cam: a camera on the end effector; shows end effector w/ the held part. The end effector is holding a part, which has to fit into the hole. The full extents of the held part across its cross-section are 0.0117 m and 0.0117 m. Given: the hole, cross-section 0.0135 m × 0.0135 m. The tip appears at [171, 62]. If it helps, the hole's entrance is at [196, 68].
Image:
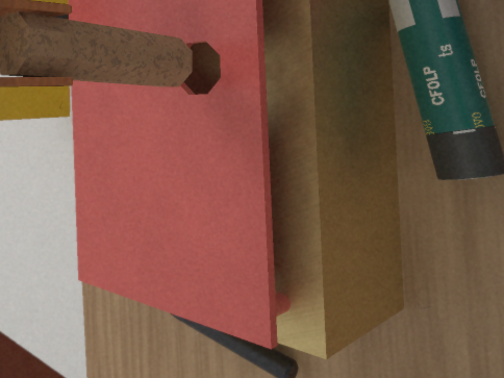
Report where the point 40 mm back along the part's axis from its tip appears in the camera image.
[45, 47]

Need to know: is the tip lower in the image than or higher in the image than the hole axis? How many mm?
Higher, 1.2 mm

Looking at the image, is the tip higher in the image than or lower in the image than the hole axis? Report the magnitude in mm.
Higher, 1.2 mm

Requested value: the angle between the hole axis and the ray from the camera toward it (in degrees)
35°

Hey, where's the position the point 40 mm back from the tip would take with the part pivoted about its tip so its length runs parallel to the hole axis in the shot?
[42, 59]

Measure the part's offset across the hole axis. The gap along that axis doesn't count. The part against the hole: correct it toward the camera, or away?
away

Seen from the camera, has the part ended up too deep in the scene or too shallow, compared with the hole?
Too shallow

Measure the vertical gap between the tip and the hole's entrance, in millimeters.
11.2 mm

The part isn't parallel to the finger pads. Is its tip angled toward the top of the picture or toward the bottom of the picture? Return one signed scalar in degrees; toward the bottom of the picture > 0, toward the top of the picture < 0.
+3

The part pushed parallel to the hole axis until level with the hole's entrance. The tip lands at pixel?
[199, 63]

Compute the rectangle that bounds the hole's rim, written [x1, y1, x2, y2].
[175, 41, 220, 94]
